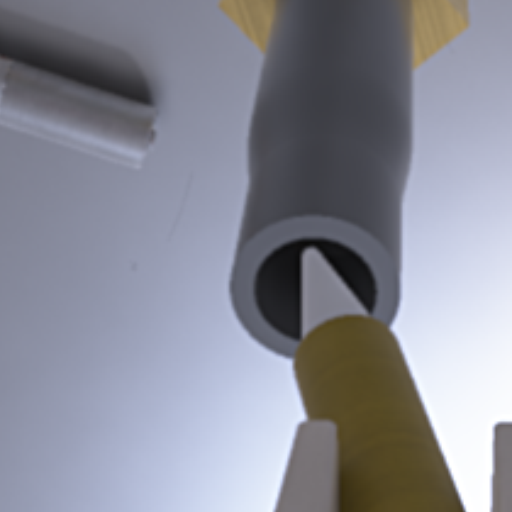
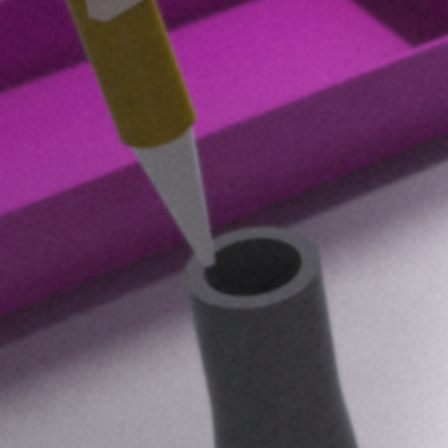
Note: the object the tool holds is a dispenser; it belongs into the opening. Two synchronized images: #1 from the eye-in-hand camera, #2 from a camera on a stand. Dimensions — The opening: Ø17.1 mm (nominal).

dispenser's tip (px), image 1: (310, 255)
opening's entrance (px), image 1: (315, 291)
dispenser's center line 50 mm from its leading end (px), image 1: (390, 486)
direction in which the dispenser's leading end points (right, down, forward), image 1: [-0.22, -0.53, 0.82]
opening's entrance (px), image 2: (252, 266)
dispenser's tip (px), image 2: (208, 263)
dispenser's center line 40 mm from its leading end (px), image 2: (128, 48)
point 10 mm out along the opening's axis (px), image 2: (244, 219)
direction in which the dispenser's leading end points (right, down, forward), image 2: [0.23, 0.83, 0.50]
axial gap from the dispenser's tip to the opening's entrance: 6.9 mm
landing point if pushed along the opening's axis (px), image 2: (215, 296)
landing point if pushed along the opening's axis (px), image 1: (313, 229)
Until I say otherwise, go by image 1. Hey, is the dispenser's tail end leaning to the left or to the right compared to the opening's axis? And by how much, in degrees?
right, 12.7°
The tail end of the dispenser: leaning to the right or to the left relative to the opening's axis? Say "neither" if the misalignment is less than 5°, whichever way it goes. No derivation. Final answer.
right
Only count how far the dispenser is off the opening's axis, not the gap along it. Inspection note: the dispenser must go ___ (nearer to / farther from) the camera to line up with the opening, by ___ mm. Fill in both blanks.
Farther from, 9.6 mm
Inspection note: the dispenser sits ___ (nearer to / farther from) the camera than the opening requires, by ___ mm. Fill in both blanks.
Nearer to, 9.6 mm
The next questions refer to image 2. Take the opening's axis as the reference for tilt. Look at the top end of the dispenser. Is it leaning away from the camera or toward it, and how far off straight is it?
Away from the camera, 9.5 degrees
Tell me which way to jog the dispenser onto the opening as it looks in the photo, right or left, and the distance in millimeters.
Right, 7.2 millimeters
